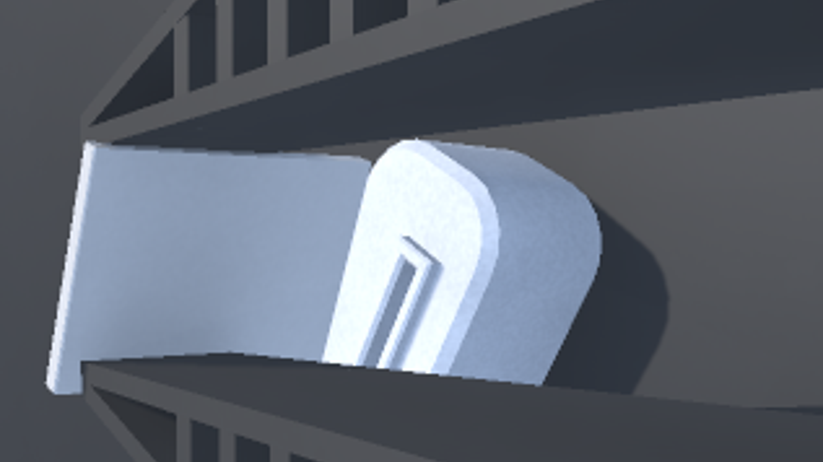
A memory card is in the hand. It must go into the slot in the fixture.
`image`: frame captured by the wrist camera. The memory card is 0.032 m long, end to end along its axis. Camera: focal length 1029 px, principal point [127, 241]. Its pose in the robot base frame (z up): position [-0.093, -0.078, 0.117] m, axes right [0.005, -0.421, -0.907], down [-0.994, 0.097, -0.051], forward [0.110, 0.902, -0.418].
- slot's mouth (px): [375, 342]
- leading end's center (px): [339, 268]
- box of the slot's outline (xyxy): [340, 258, 413, 422]
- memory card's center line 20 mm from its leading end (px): [180, 270]
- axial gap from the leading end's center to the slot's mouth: 23.3 mm
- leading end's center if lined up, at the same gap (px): [226, 341]
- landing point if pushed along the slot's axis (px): [504, 276]
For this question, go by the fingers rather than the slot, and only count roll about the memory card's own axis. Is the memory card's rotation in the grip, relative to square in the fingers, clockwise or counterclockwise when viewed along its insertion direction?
Clockwise
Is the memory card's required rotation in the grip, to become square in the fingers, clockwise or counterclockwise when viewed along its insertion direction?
Counterclockwise
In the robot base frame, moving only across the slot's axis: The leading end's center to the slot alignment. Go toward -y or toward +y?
+y
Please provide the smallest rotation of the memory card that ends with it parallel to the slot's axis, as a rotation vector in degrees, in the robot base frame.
[-4, 3, 0]
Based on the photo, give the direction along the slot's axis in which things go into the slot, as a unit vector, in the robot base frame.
[0.00, 0.00, -1.00]
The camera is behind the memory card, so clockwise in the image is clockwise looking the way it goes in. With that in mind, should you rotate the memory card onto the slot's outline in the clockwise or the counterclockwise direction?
Rotate it in the clockwise direction.
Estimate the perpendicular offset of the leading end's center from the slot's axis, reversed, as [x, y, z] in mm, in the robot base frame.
[-7.5, 23.8, 0.0]
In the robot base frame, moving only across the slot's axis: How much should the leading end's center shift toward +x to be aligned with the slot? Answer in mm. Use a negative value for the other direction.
-7.5
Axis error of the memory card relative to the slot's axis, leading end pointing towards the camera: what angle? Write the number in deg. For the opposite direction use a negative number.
-4
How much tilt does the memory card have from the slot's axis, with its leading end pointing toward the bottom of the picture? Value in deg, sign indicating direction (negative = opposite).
-3
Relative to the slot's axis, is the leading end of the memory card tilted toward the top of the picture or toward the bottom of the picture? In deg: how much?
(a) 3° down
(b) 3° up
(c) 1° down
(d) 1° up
b
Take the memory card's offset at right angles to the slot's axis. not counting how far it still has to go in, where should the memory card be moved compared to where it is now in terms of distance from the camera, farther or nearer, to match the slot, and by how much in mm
farther, 23.3 mm
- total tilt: 5°
